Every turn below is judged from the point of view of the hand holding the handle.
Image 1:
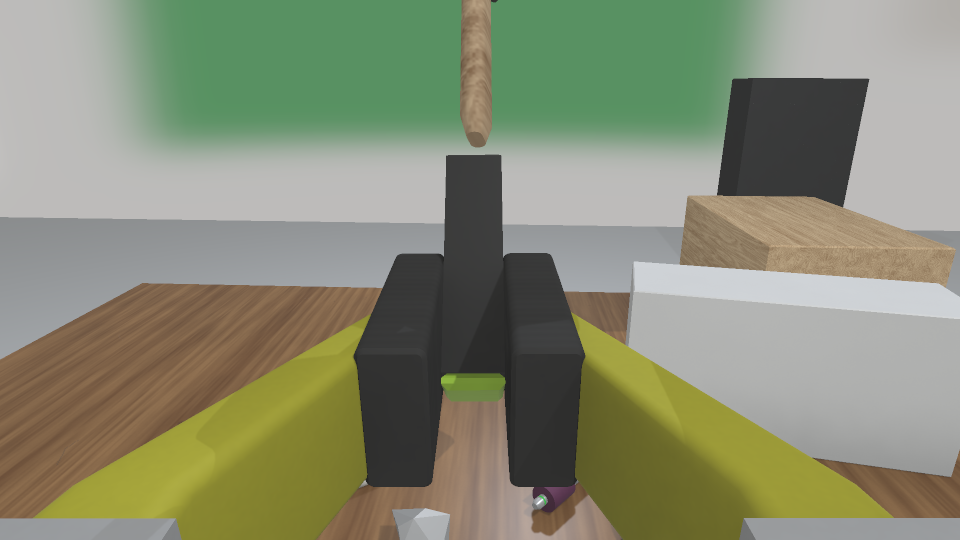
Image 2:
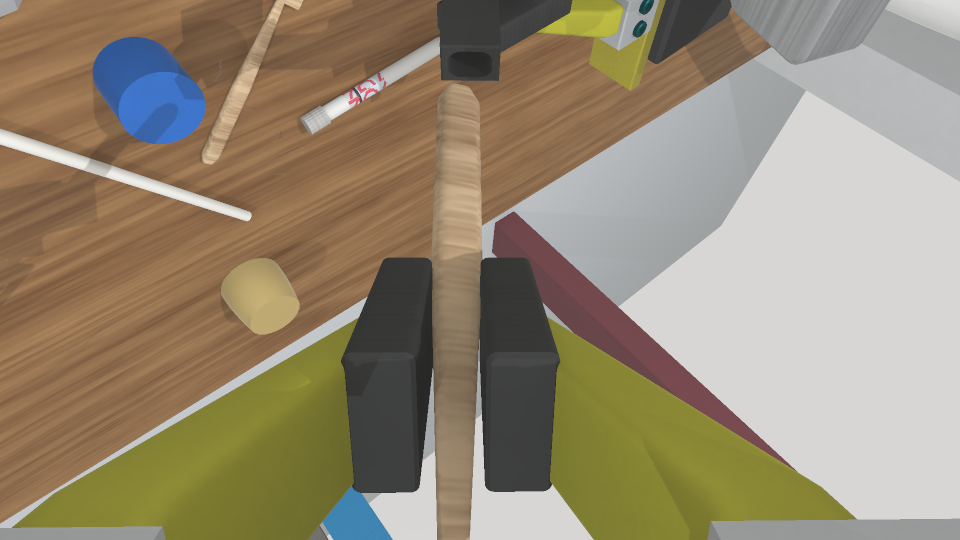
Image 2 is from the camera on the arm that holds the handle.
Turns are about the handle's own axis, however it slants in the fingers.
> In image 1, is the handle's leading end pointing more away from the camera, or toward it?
Toward
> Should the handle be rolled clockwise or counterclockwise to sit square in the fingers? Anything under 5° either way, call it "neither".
Counterclockwise
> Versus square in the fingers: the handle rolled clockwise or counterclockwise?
Clockwise
